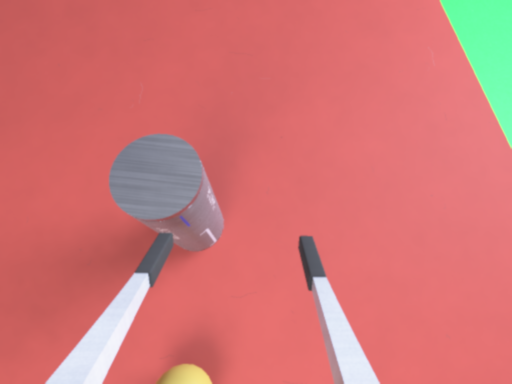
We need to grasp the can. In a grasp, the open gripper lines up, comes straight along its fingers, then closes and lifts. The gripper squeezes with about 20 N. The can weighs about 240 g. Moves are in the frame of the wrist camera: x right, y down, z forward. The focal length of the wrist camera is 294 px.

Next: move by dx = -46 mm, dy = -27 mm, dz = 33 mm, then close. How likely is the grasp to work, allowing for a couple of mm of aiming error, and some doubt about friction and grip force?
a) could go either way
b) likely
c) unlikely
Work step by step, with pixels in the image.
Open fingertips: [119, 191] and [224, 194]
Their height above the table: 101 mm
Way in: clear.
The fingers overlap it by 42 mm from their tips.
Width at the pads: 52 mm
Once gripped, the pads press on it head-on.
Weight: about 240 g
Center of mass: [182, 206]
The pads can hold that.
Answer: b

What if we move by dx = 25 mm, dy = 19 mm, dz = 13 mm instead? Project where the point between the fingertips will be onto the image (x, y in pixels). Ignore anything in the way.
[278, 267]

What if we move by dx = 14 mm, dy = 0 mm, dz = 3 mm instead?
[260, 239]

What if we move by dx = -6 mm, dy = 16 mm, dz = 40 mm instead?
[231, 254]

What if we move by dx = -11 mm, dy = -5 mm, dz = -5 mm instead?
[215, 233]

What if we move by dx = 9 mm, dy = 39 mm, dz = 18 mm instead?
[252, 298]

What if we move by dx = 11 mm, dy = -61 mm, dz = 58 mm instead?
[255, 149]

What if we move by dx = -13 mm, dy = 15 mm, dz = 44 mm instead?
[222, 252]
